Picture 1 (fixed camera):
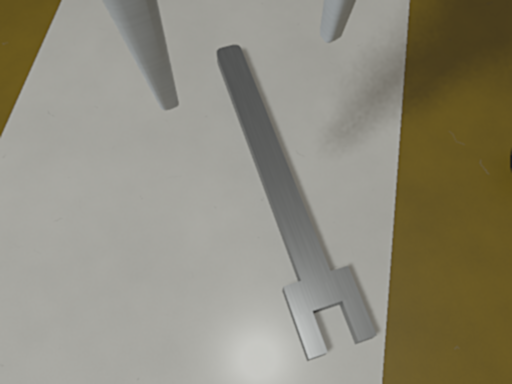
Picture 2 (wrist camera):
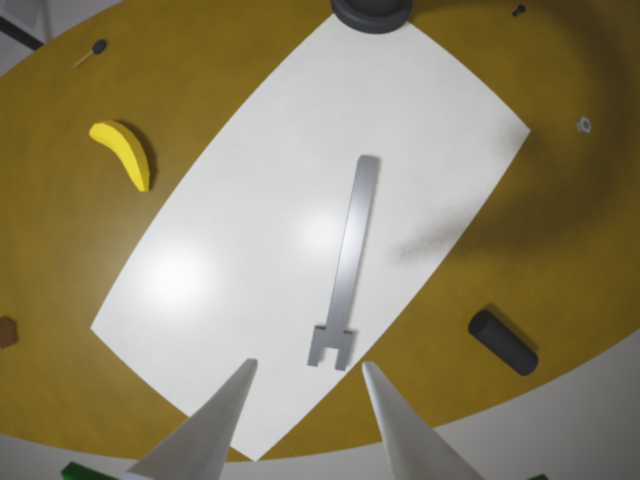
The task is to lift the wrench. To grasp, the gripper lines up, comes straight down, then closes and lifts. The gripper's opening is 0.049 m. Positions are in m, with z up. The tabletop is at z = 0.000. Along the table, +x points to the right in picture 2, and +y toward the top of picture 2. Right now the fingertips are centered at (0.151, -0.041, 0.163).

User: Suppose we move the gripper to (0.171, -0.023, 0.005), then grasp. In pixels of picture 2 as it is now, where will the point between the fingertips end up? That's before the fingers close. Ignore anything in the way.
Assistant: (333, 275)

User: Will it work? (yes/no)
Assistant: yes
